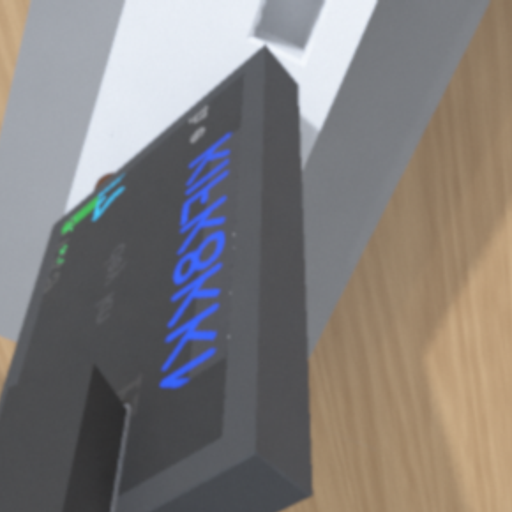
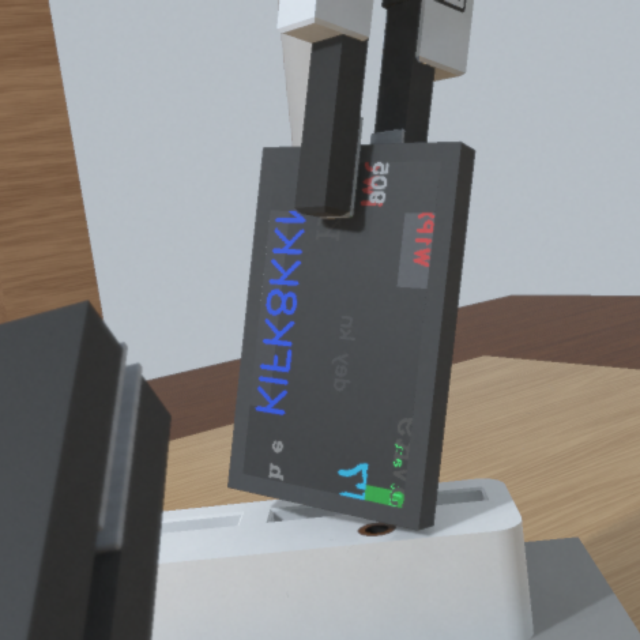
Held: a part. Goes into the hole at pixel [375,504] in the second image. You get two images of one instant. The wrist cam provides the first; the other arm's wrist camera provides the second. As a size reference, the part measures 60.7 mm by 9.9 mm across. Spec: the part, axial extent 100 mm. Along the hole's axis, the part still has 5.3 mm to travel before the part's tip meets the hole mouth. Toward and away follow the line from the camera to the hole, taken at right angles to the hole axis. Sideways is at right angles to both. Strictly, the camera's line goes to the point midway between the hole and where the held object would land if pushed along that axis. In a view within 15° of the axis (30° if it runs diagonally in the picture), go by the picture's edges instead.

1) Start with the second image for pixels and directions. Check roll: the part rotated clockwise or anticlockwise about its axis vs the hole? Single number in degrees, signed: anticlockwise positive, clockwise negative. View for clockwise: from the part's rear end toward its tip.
-28
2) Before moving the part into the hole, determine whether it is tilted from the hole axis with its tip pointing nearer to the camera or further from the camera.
Nearer
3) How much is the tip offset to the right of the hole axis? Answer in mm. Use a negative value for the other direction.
-14.2
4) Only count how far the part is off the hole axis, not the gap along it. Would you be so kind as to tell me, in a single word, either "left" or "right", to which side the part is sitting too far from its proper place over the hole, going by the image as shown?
left
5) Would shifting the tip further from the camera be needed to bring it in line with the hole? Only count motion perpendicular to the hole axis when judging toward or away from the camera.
Yes
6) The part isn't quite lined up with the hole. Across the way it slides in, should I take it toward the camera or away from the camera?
away
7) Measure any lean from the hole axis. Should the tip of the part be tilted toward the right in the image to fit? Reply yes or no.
yes
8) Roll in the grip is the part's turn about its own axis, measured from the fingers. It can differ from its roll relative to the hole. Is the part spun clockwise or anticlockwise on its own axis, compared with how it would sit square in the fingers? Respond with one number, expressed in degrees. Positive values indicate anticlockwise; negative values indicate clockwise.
+19
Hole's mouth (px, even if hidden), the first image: x=204, y=233
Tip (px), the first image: x=167, y=159
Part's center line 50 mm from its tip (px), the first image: x=140, y=317
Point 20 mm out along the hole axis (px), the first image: x=192, y=266
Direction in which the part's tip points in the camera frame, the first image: [0.01, -0.75, 0.66]
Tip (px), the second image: x=325, y=506
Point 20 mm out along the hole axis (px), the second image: x=366, y=438
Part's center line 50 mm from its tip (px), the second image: x=344, y=327
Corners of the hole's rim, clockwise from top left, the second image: x=272, y=509, x=480, y=487, x=485, y=499, x=269, y=521
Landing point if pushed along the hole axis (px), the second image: x=327, y=524
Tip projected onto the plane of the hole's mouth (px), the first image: x=171, y=152
